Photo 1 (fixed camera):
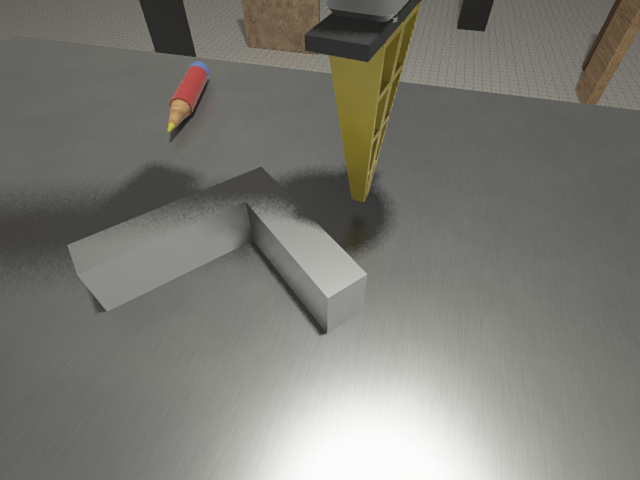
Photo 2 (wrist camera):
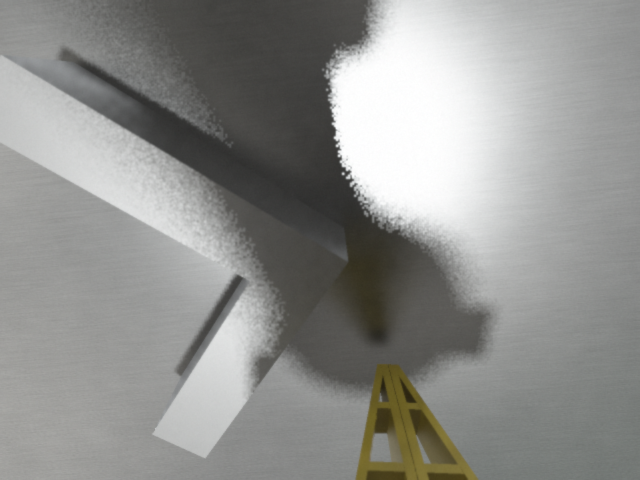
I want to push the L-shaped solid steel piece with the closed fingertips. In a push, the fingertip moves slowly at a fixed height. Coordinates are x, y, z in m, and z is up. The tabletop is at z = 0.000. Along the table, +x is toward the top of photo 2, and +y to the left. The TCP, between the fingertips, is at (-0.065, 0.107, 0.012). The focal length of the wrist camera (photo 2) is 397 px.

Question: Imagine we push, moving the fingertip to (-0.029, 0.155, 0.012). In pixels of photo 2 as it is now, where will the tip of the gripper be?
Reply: (261, 288)

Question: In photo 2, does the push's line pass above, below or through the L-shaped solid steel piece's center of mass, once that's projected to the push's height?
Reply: Through it

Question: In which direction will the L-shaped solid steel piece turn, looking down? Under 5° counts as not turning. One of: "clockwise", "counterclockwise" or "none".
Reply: none
